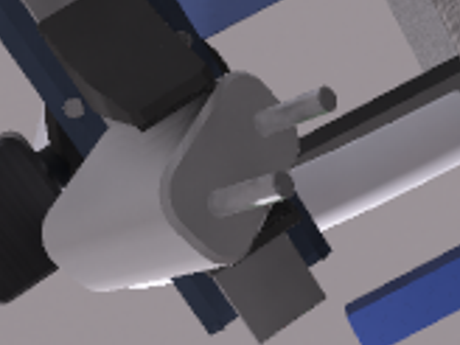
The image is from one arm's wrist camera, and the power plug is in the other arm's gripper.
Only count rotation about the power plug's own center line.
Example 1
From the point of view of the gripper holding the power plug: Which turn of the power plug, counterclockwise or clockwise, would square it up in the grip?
counterclockwise
